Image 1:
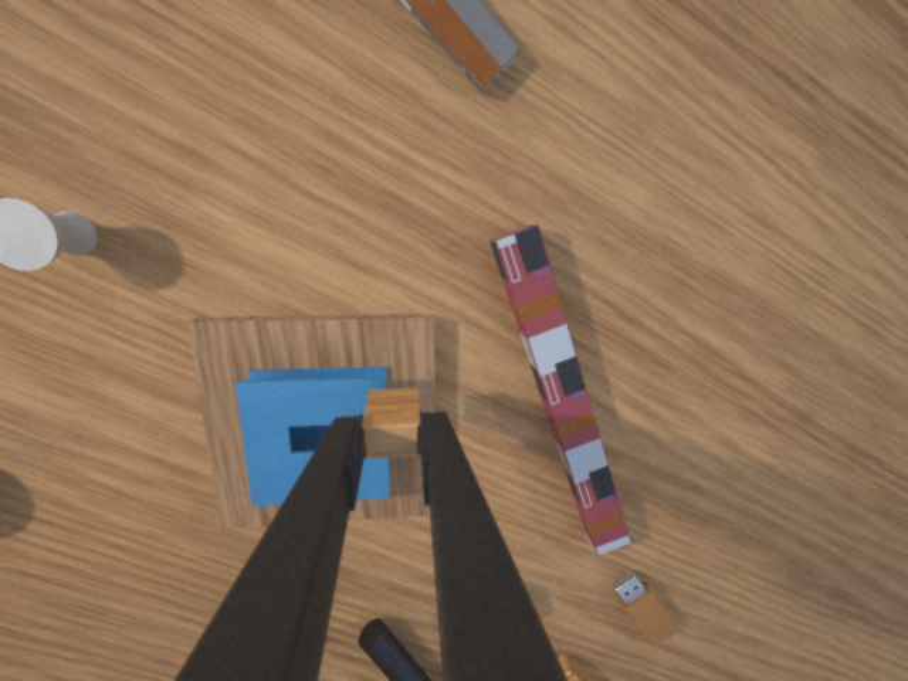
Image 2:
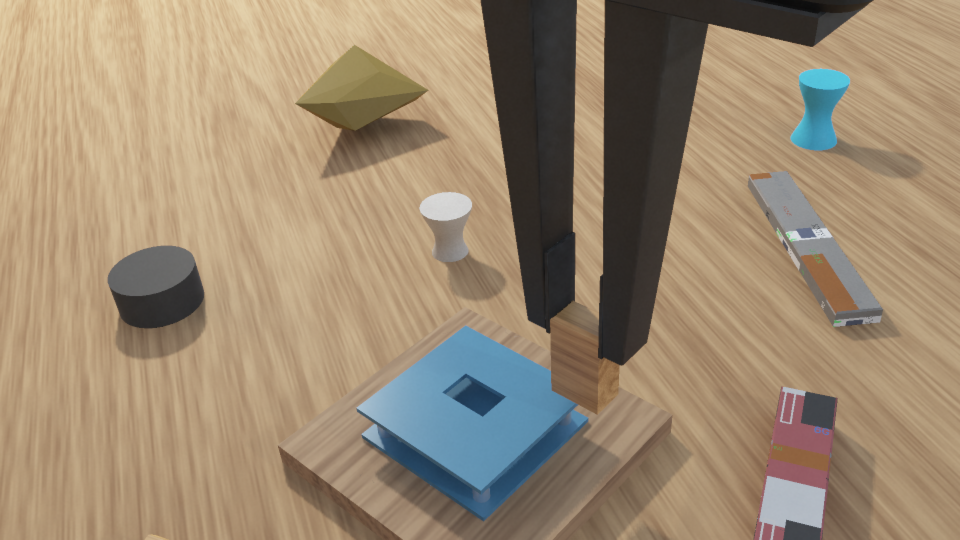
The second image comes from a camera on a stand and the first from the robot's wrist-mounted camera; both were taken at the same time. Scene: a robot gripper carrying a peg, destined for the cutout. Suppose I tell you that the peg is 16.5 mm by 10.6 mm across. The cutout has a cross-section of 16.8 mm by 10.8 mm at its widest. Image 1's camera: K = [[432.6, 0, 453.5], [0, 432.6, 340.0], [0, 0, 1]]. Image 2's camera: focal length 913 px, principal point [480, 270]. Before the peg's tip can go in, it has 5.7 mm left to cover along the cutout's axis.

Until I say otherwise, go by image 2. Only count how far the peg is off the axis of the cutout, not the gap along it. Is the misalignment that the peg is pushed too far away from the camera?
No
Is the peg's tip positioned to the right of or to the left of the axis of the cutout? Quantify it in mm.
right, 33.2 mm
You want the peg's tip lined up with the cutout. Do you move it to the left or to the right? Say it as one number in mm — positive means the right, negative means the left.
-33.2
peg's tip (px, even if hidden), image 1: [394, 401]
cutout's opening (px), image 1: [313, 439]
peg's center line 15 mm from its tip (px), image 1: [393, 420]
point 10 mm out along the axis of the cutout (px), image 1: [307, 453]
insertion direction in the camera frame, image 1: [-0.11, -0.26, 0.96]
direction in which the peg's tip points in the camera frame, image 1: [-0.11, -0.26, 0.96]
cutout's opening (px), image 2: [474, 394]
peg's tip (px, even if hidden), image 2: [584, 394]
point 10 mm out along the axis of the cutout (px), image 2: [471, 370]
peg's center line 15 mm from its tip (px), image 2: [585, 356]
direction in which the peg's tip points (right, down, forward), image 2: [0.06, 0.80, 0.59]
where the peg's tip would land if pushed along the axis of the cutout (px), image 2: [584, 408]
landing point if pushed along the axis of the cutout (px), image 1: [394, 395]
